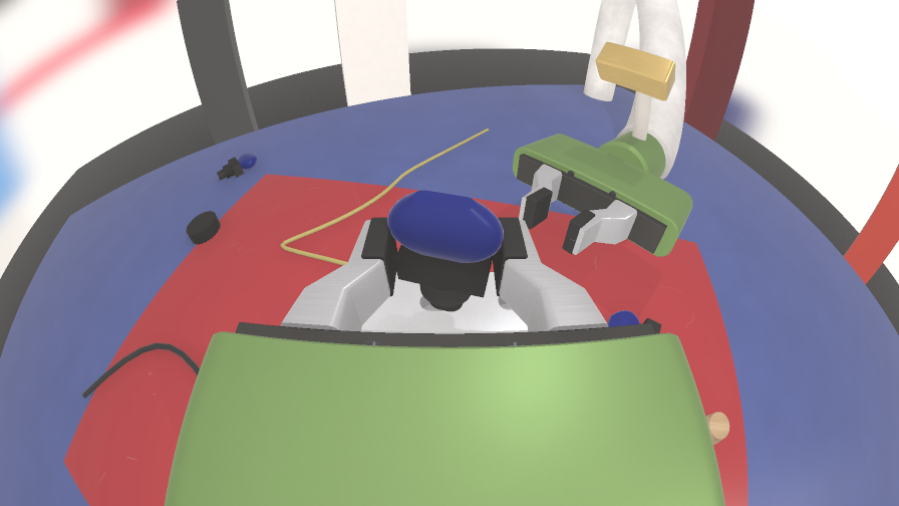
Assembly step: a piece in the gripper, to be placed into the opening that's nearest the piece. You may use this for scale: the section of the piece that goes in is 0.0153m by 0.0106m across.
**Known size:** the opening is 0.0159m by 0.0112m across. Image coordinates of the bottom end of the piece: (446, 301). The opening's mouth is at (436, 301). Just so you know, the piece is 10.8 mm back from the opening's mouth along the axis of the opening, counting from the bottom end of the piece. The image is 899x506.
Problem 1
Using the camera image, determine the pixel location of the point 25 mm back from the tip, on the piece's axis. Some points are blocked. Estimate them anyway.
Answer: (445, 266)
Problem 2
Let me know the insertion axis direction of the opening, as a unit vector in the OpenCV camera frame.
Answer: [0.00, 0.70, 0.71]
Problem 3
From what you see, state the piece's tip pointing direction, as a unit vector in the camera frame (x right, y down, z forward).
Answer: [0.01, 0.65, 0.76]
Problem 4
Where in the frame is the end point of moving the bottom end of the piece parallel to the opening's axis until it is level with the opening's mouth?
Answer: (446, 314)
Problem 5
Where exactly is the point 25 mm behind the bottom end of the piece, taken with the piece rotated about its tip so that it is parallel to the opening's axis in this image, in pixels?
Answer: (445, 262)
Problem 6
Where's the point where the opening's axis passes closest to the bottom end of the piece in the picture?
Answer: (435, 287)
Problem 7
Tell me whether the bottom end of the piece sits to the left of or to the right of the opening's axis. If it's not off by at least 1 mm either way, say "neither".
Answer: right
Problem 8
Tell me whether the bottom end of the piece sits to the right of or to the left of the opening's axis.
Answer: right
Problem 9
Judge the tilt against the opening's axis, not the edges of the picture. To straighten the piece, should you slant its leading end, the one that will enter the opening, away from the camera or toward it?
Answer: toward
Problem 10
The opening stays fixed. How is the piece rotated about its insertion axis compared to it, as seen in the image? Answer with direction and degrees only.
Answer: clockwise 15 degrees
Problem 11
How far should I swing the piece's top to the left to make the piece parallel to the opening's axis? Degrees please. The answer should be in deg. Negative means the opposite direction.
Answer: -1
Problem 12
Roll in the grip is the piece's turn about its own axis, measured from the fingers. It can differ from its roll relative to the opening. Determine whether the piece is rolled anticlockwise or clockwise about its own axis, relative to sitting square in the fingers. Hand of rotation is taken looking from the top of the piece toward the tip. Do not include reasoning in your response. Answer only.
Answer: clockwise
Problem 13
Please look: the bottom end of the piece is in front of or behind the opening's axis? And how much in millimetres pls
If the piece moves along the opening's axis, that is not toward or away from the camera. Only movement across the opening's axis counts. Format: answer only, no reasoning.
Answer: 8 mm in front
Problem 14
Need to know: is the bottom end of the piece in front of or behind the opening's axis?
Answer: in front
